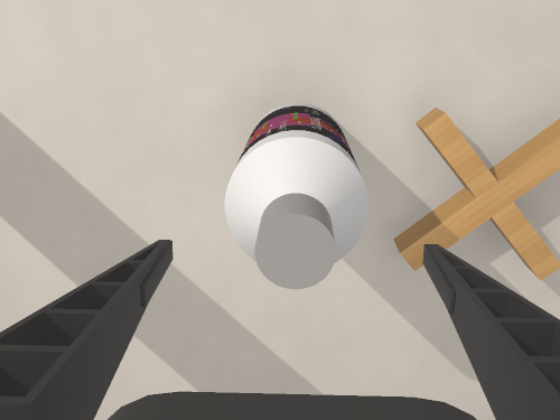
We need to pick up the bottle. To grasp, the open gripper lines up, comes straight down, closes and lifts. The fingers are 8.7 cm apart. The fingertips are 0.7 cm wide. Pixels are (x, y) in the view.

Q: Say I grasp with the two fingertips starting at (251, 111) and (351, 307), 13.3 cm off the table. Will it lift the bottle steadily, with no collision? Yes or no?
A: Yes
